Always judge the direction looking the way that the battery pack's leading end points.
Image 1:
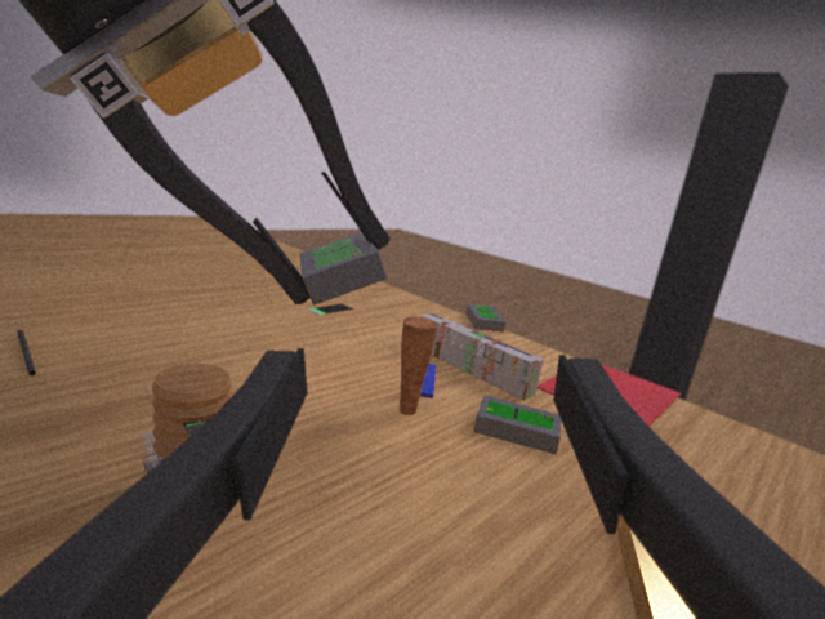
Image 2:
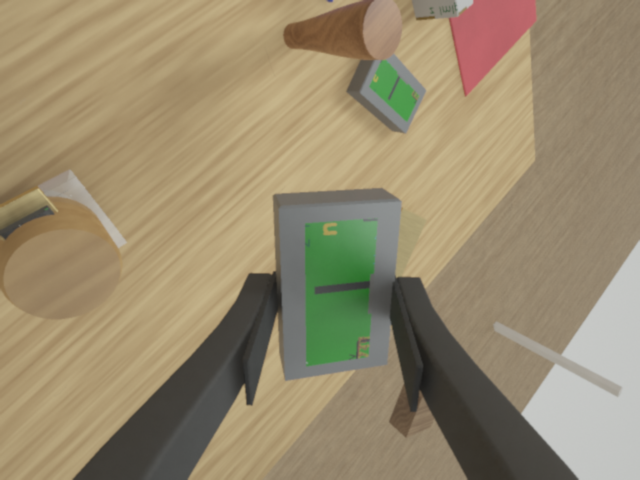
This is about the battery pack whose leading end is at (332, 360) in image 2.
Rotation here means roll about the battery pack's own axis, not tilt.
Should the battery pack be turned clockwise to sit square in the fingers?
Yes

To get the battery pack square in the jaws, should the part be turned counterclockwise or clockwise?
Clockwise
